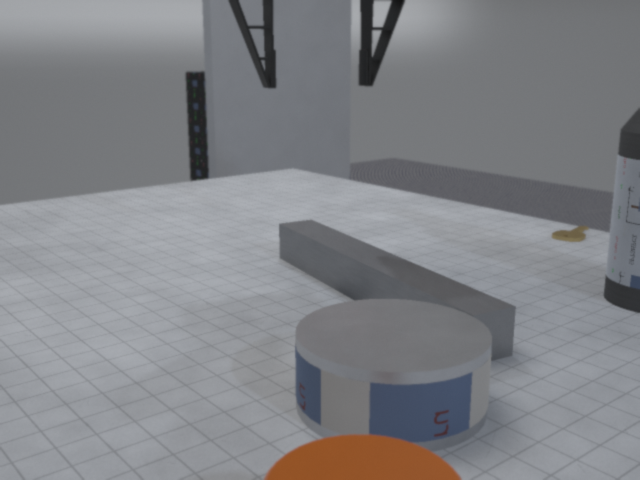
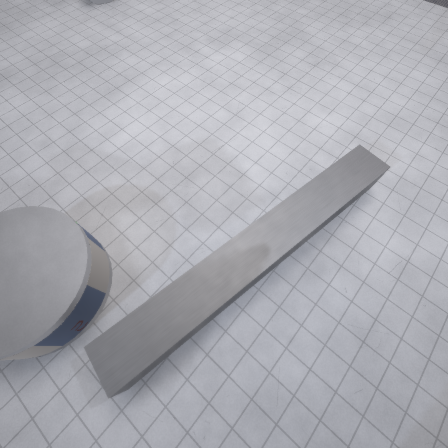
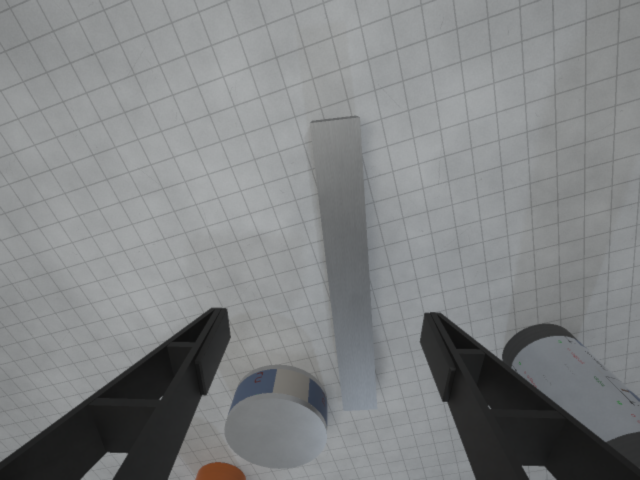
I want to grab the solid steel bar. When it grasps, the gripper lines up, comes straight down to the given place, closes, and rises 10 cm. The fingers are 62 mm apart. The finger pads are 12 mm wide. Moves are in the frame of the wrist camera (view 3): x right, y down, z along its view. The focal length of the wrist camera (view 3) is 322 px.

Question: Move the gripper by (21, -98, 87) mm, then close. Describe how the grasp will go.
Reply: It swings in the fingers, since they grip too far from its center of mass.

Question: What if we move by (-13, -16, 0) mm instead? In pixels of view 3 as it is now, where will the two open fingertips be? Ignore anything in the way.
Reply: (188, 272) and (379, 276)

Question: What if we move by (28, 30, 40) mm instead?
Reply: (317, 366) and (456, 370)

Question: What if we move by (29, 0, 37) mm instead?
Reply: (318, 301) and (461, 304)

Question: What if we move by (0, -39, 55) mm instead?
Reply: (260, 214) and (386, 216)

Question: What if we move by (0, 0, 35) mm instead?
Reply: (252, 301) and (395, 305)

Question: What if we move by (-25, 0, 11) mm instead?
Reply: (166, 315) and (340, 319)

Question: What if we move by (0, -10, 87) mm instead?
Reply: (270, 268) and (375, 270)

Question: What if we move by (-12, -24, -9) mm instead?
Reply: (178, 248) and (388, 251)
